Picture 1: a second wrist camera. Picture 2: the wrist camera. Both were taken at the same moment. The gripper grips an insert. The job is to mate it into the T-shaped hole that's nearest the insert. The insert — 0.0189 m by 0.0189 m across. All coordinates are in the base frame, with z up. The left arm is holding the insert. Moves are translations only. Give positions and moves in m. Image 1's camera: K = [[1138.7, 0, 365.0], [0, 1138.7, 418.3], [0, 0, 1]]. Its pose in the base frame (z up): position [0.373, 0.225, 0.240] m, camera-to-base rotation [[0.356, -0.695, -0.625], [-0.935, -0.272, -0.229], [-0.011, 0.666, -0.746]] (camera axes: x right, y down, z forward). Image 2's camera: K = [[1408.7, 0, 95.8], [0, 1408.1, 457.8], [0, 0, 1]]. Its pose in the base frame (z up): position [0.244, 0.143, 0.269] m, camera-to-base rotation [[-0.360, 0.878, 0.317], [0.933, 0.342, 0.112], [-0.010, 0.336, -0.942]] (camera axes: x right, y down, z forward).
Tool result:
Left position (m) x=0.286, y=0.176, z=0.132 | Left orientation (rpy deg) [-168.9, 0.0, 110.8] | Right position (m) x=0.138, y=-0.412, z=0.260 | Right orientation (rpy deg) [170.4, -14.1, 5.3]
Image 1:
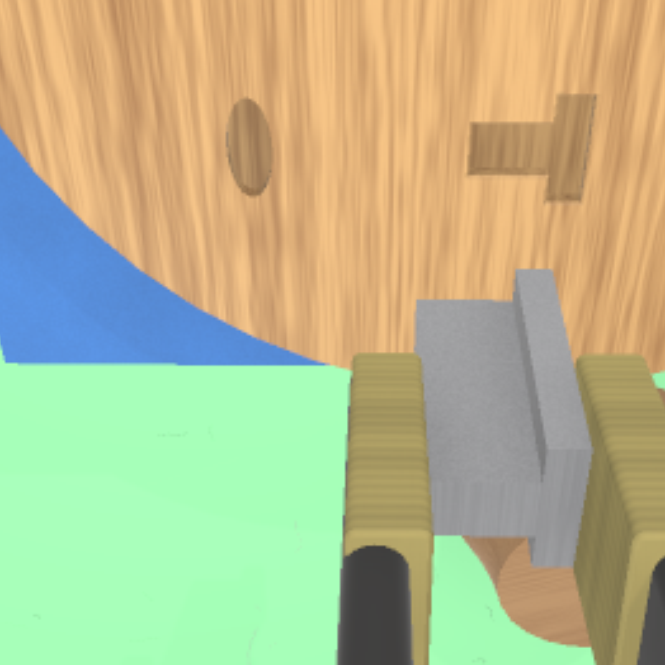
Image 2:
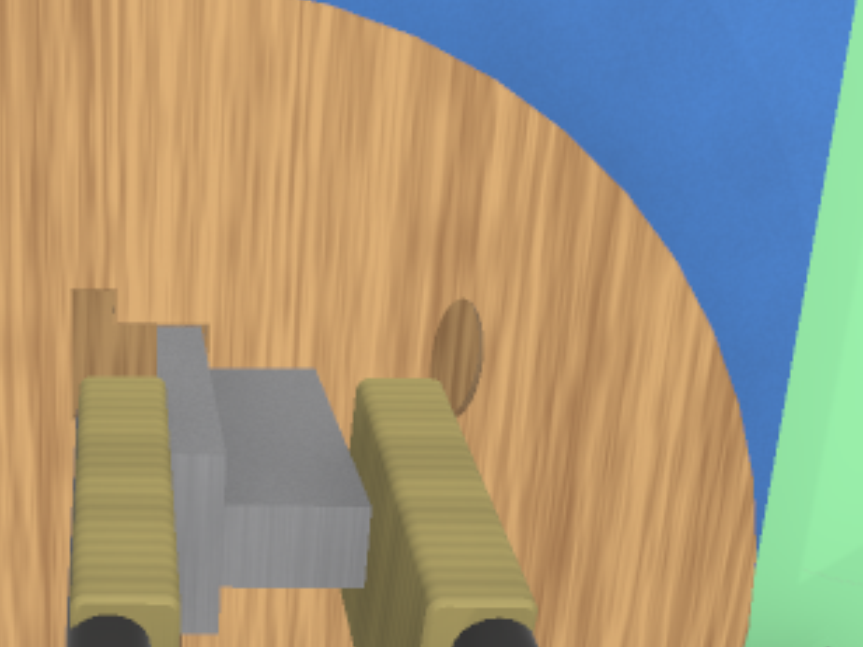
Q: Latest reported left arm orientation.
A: [-168.9, 0.0, 110.8]
